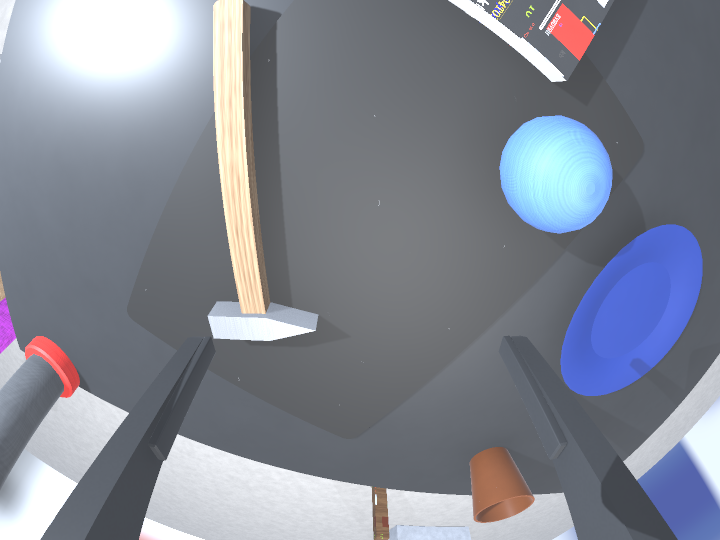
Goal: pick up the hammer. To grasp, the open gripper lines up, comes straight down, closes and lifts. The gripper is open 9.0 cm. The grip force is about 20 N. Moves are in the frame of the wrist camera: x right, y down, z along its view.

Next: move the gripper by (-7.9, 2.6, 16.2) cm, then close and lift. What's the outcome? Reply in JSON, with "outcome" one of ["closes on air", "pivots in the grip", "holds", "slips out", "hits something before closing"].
{"outcome": "slips out"}

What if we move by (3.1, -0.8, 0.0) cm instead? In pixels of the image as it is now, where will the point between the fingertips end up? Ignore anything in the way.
(461, 321)

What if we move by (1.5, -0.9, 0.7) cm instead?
(405, 316)
